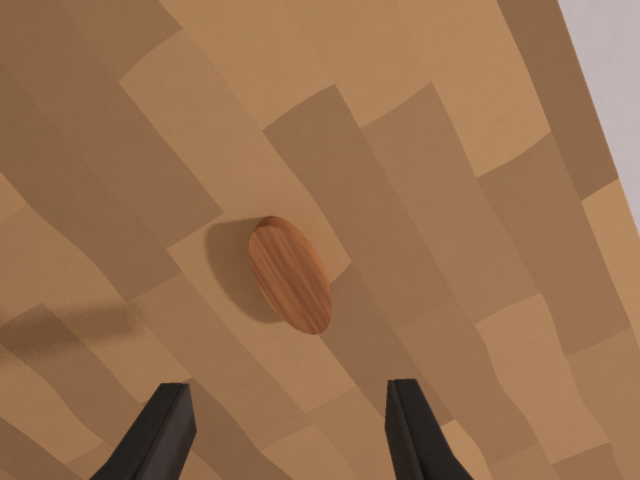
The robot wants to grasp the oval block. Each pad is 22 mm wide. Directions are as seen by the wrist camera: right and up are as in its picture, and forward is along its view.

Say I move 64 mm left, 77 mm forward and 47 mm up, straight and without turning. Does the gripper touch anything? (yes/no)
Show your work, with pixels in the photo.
Path of the gripper's tip: (289, 405) to (190, 258)
Height above the table: 101 mm to 13 mm
After 100 mm, a finger hits the oval block at (258, 283).
Answer: yes

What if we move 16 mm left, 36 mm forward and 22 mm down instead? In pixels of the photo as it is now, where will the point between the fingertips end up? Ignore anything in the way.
(261, 415)
